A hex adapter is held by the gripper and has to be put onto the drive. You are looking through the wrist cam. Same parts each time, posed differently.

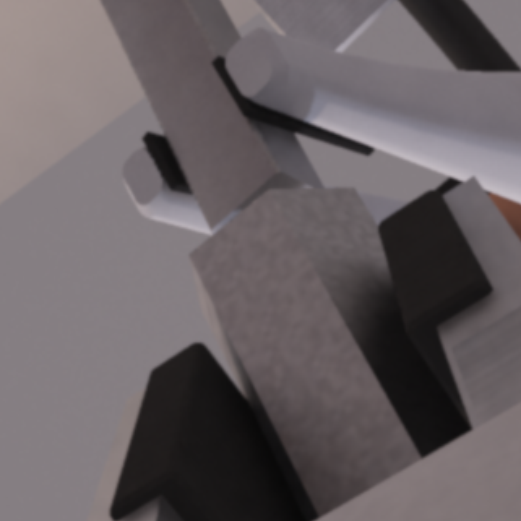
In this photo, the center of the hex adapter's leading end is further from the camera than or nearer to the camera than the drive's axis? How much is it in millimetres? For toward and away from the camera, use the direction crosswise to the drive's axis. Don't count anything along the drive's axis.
3.6 mm nearer
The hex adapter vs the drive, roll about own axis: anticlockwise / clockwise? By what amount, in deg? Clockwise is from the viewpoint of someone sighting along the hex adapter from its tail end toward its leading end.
35° clockwise
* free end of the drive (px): (271, 215)

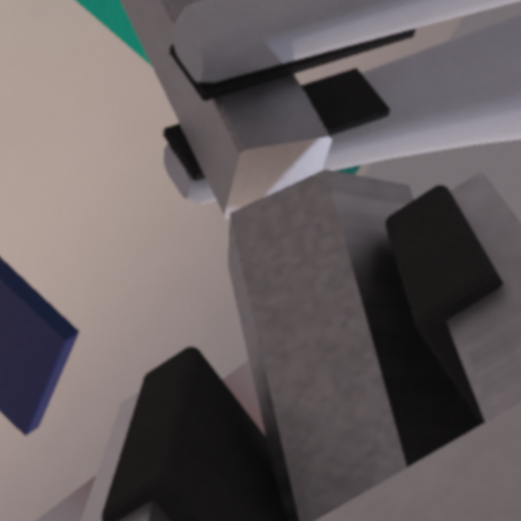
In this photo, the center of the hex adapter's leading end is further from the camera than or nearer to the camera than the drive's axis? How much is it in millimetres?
0.9 mm further
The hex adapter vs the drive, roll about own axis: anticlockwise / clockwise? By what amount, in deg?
19° clockwise
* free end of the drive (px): (277, 179)
